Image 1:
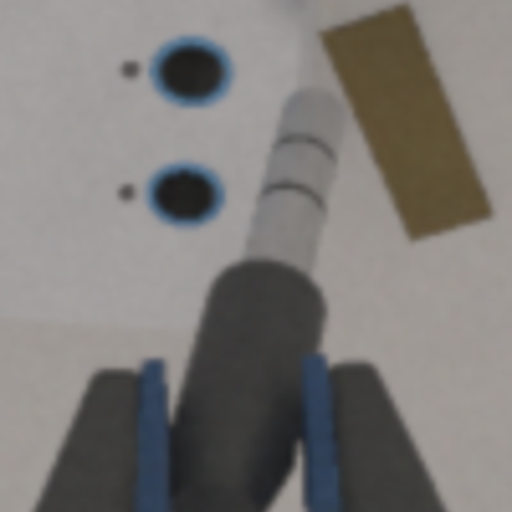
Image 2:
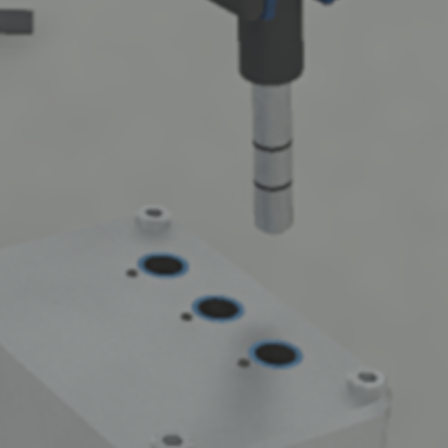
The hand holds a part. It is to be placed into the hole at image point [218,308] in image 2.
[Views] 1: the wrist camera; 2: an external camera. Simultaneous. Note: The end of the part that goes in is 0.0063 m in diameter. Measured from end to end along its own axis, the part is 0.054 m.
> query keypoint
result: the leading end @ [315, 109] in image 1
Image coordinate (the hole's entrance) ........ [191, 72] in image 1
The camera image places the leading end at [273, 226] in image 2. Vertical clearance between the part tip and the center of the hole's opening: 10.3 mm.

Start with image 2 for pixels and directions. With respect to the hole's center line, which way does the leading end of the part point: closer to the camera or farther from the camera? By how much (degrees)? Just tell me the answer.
farther, 7°
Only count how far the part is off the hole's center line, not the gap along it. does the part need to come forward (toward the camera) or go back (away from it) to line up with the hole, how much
forward, 10.2 mm
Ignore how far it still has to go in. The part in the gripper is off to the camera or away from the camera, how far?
Away from the camera, 10.2 mm.
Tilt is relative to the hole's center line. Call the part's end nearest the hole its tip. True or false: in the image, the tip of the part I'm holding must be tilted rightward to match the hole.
False
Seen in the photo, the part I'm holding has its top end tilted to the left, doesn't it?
Yes
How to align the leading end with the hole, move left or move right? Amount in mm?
left, 7.6 mm
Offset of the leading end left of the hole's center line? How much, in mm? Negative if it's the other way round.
-7.6
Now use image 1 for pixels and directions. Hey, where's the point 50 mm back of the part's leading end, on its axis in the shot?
[225, 474]
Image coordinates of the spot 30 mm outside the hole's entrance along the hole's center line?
[178, 250]
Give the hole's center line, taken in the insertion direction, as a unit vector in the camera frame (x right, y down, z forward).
[-0.01, -0.59, 0.81]
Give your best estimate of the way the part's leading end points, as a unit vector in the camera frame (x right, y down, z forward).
[0.14, -0.60, 0.79]
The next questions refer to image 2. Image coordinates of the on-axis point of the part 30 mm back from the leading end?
[271, 68]
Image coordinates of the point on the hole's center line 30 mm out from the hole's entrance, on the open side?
[233, 142]
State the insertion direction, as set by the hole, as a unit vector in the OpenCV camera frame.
[-0.07, 0.89, 0.44]
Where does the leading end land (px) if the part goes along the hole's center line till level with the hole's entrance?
[267, 281]
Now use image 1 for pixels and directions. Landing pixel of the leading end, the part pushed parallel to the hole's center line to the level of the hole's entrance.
[314, 54]
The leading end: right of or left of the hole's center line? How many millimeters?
right, 12.4 mm
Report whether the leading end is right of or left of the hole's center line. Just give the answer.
right
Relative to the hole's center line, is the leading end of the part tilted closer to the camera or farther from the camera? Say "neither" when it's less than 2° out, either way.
neither
